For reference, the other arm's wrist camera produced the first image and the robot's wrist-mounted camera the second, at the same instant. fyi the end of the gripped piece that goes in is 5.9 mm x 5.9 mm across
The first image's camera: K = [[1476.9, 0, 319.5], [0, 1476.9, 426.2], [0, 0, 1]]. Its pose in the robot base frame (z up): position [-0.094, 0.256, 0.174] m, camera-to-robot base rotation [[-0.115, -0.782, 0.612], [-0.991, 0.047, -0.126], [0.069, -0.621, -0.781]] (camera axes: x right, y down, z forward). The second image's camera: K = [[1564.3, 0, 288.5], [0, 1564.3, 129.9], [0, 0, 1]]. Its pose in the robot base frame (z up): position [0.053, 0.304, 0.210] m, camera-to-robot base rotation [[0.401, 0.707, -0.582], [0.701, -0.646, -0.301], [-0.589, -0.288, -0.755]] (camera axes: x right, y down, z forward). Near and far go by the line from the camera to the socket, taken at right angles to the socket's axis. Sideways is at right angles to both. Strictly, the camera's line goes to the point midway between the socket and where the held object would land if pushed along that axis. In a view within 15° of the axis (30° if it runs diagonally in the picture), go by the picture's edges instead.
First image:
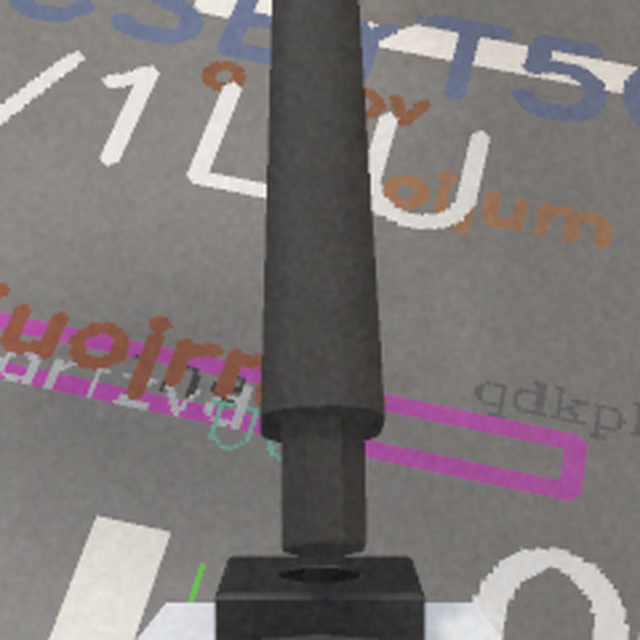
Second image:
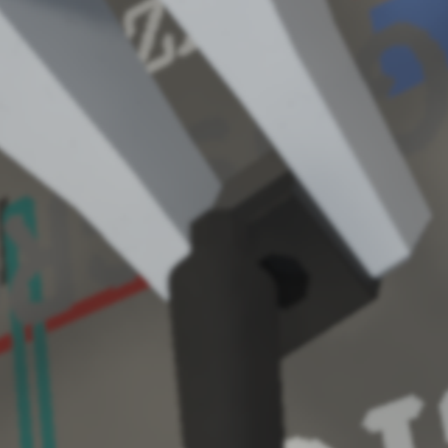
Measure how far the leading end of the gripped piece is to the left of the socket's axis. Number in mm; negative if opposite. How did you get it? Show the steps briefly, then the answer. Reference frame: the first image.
Tip at [324, 549], socket at [319, 573]
Gap along the axis ≈ 3.6 mm
Pushed straight in, it lands at [324, 599]
Its miss has a component of 4.1 px to the right
Scale that way ≈ 13.57 px/mm
Offset = 4.1 / 13.57 = 0.3 mm
Answer: -0.3
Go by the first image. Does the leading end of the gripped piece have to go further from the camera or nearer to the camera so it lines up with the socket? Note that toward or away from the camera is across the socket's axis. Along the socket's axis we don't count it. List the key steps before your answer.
The first image: tip at [324, 549], socket at [319, 573]
The second image: tip at [217, 230], socket at [279, 282]
Let g be the gap along the axis, d the offset away from the first image's camera, and s the offset to the right in the first image
s ≈ 0.3 mm
In the first image it looks 1.7 mm out along the axis: 0.98 g + 0.2 d = 1.7
In the second image it looks -7.9 mm across the axis (right is positive): 0.83 d - 0.56 s = -7.9
Solving: g = 3.6 mm, d = -9.3 mm
Answer: further
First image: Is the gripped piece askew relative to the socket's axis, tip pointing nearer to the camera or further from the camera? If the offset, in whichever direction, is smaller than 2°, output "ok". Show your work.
If it were straight, the gripped piece would be seen about 80° from end-on
It's seen about 100° from end-on
Its tail end leans 100 - 80 = 20° further from the camera, so its tip points nearer to the camera
Answer: nearer
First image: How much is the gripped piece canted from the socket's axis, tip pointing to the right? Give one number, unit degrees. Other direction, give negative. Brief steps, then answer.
Tip at [324, 549]
30 mm back along its center line: [317, 156]
If it were straight, that would be at [324, 116]
The difference has a component of 6.9 px to the left
At about 13.91 px/mm, that's 6.9 / 13.91 = 0.5 mm
Its tail end leans asin(0.5 / 30) = 1° that way, so its tip points to the right
Answer: 1
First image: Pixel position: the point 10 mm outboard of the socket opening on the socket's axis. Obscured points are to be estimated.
[319, 444]
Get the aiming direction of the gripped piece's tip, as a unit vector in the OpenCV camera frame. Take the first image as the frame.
[0.02, 0.97, -0.25]
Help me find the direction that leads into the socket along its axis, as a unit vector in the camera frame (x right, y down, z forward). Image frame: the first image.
[0.00, 1.00, 0.10]
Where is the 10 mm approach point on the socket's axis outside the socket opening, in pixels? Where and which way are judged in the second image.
[264, 323]
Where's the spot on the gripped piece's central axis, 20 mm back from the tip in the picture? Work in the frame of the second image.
[227, 362]
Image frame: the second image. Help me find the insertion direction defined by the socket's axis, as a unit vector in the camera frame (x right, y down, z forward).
[0.14, -0.33, 0.93]
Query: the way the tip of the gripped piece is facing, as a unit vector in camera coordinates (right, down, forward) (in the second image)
[-0.09, -0.57, 0.82]
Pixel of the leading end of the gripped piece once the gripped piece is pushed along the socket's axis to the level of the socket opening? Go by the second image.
[223, 217]
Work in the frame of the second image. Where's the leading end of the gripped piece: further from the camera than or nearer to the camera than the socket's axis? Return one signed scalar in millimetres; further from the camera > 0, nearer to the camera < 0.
-4.6
